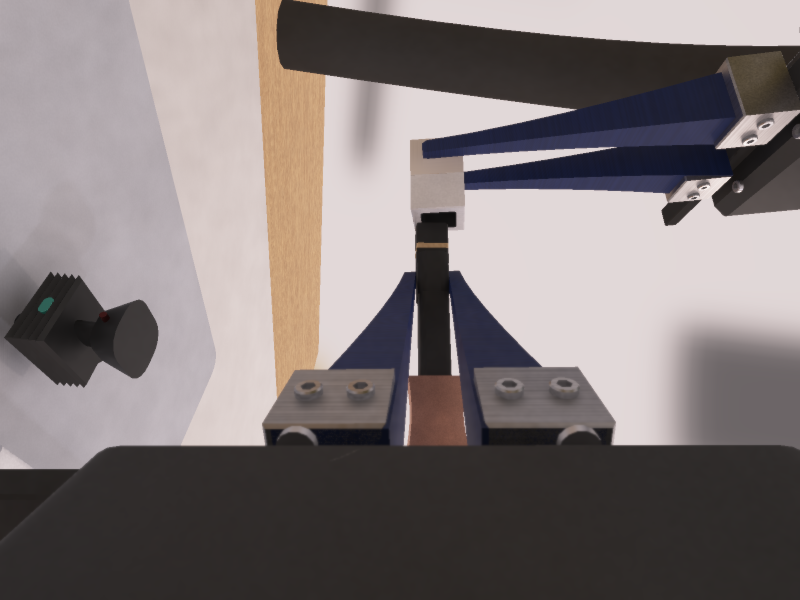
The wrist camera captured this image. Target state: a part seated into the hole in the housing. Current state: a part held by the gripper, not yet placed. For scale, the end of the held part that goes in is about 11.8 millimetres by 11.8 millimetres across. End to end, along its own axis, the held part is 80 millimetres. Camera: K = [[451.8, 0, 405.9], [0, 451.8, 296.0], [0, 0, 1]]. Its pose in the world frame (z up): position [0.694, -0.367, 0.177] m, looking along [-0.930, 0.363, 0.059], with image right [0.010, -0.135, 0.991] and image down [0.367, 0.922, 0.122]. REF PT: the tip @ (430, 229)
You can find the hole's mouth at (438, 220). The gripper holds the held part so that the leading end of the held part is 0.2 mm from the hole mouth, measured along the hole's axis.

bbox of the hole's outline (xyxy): [419, 211, 456, 228]
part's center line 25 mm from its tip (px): (432, 290)
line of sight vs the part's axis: 65 deg
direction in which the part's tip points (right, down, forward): [0.00, -0.96, 0.28]
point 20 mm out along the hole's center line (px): (440, 270)
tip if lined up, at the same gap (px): (438, 221)
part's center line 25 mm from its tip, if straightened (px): (432, 290)
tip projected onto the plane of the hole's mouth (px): (430, 228)

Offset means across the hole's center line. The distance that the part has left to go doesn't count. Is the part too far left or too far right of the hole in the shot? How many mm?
Left, 3.1 mm

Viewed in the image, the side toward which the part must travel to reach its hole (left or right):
Right

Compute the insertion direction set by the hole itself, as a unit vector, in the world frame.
[-0.62, -0.78, -0.10]

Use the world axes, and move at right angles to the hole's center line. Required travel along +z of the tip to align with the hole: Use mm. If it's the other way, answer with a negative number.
1.9

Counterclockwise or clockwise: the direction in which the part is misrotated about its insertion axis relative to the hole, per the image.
clockwise

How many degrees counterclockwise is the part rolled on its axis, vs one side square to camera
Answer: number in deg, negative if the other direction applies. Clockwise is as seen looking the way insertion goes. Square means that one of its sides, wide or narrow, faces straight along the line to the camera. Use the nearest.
-5

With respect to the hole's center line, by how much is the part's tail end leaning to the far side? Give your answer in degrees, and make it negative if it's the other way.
1

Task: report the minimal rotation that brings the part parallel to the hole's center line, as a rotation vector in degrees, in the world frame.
[0, 0, -1]

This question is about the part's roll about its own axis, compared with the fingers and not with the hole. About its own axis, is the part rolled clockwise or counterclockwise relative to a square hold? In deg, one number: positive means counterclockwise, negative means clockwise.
-5

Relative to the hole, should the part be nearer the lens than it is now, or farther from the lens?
Nearer

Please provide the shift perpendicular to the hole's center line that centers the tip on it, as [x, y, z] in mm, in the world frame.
[5.3, -4.6, 1.9]
